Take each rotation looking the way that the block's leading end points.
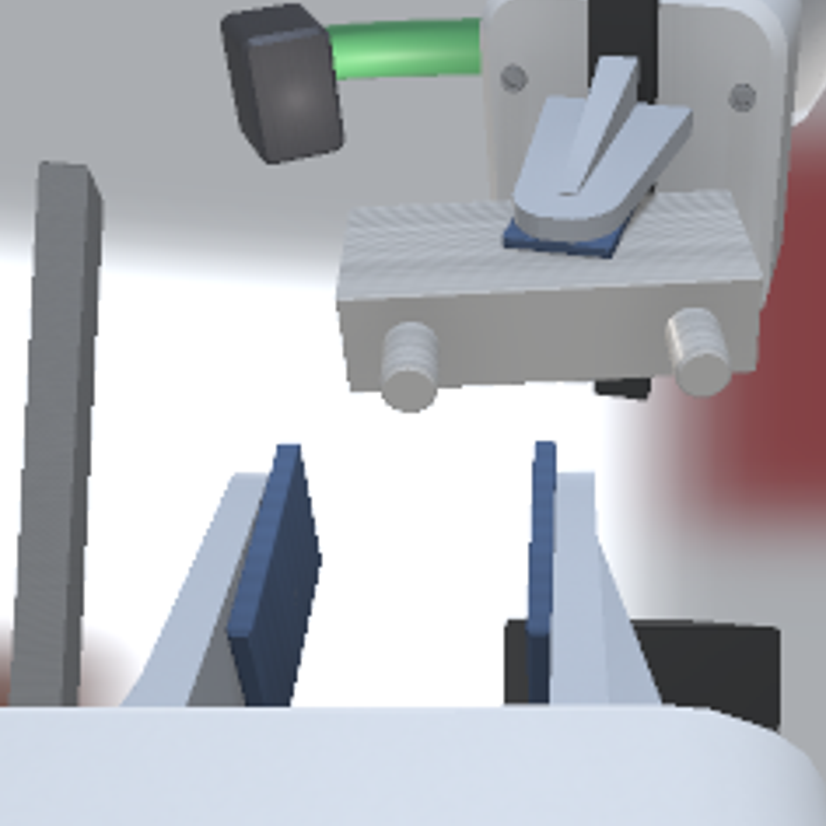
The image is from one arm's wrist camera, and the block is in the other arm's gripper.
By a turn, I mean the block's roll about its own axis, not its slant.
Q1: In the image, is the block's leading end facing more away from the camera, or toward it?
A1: toward

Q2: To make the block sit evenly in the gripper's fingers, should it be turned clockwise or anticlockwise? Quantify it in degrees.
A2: 0°
